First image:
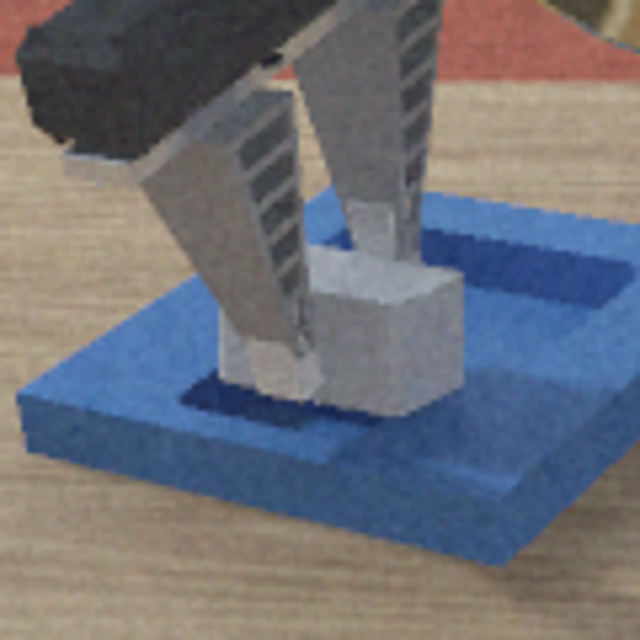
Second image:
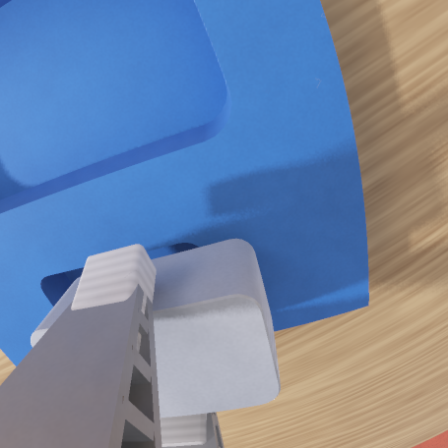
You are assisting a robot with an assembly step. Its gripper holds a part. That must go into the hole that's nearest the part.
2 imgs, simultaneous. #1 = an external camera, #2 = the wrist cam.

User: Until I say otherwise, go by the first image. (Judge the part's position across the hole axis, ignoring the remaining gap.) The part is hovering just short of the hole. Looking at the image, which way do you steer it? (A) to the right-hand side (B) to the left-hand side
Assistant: B

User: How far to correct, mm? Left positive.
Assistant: 10.3 mm

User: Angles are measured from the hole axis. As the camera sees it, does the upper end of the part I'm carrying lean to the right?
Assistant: Yes

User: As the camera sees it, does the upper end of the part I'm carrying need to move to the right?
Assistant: No

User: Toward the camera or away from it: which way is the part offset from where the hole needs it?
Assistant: Toward

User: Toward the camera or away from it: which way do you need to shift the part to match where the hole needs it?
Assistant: Away

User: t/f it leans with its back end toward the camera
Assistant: false

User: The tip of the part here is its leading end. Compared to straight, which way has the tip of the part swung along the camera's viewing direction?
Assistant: Toward the camera

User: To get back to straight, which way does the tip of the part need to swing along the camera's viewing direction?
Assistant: Away from the camera
